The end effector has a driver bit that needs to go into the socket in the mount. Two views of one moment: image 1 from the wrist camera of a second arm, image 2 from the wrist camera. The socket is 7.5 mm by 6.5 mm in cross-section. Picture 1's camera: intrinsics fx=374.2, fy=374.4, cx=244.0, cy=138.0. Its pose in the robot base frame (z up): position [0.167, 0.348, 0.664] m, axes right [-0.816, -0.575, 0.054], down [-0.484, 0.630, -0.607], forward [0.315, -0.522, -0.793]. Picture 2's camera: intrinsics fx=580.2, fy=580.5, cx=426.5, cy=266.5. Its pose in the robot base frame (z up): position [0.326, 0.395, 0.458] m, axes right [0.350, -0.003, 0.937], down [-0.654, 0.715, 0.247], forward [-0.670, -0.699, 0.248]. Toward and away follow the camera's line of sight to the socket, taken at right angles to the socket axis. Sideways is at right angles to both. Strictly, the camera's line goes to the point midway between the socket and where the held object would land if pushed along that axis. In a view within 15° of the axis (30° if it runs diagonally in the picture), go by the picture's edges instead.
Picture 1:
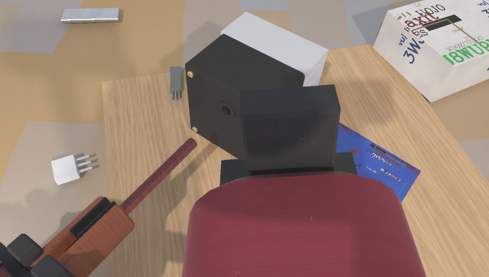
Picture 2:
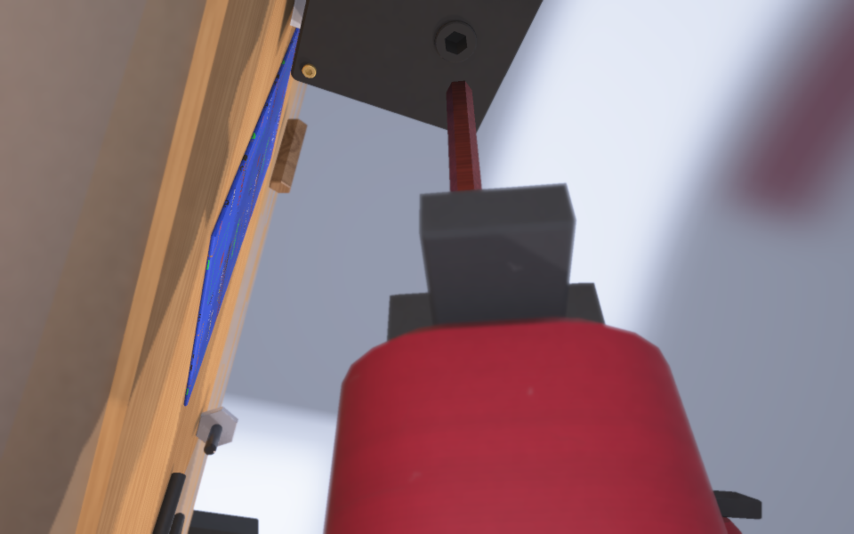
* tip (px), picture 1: [193, 141]
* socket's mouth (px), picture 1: [226, 110]
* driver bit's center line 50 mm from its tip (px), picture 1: [128, 205]
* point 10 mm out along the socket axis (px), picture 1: [216, 120]
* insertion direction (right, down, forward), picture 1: [0.57, -0.63, 0.52]
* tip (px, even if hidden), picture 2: [458, 90]
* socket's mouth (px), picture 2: [455, 43]
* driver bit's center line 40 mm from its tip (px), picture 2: [465, 184]
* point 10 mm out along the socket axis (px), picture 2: [456, 58]
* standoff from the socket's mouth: 30.0 mm
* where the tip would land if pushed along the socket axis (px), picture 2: [455, 40]
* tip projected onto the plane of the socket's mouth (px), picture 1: [225, 110]
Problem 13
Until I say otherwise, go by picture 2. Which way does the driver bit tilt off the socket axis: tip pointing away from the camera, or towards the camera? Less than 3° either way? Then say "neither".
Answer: neither
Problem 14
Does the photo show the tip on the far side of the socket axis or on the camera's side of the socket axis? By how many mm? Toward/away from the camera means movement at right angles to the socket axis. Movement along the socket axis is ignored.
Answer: camera's side, 0.9 mm
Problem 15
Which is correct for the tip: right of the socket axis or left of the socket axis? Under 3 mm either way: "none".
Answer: none
